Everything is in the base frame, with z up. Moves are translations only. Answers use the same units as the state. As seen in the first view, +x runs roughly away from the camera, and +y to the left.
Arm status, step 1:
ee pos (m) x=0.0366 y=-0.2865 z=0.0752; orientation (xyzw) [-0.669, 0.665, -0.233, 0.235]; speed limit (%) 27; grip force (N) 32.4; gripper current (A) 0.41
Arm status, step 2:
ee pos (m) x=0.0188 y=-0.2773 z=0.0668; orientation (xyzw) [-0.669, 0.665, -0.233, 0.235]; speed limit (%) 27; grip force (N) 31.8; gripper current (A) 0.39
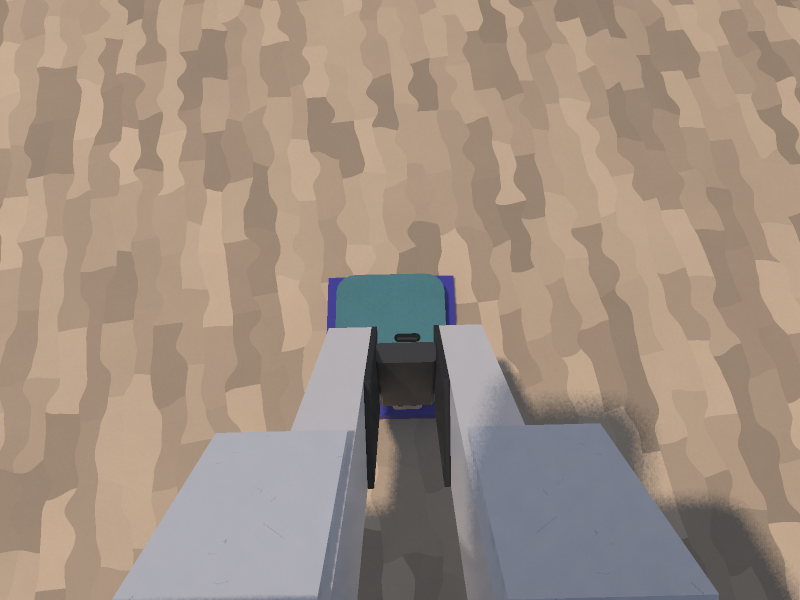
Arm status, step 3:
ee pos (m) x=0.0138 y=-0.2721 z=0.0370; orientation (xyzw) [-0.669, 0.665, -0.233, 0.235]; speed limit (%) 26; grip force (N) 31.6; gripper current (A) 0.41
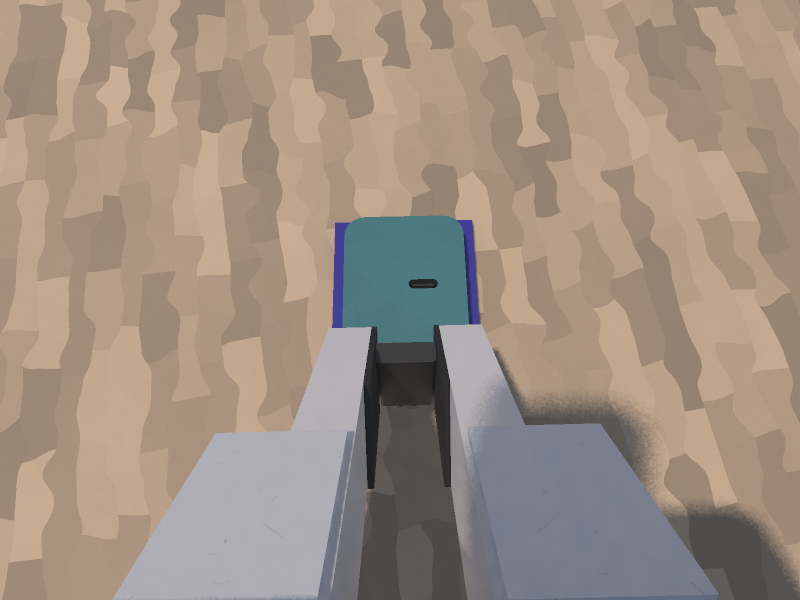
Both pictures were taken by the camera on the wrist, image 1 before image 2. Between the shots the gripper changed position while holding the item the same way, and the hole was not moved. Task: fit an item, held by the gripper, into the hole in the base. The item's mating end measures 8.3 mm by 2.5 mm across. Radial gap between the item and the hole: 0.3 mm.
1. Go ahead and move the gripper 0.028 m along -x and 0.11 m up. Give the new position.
x=-0.0142 y=-0.2721 z=0.1470
